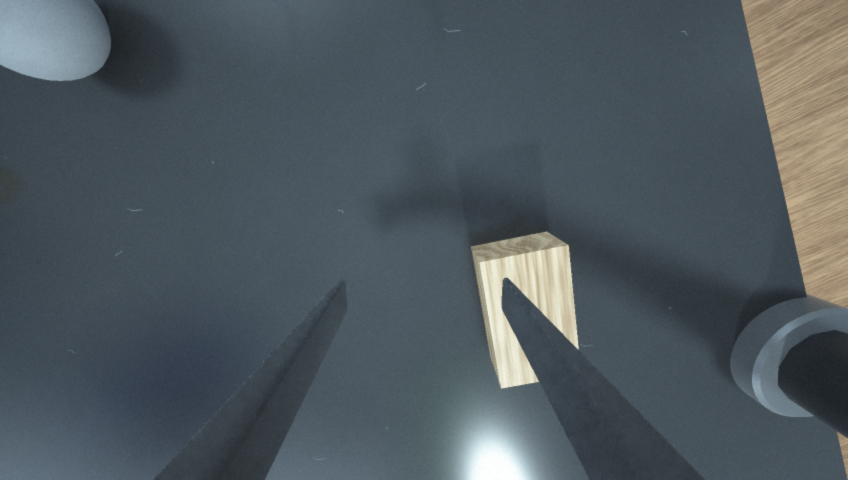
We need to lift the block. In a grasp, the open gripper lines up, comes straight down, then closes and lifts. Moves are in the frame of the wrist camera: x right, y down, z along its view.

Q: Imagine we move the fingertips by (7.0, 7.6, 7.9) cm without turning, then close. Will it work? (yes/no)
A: no

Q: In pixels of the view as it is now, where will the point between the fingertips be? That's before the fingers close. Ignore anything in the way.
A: (519, 380)
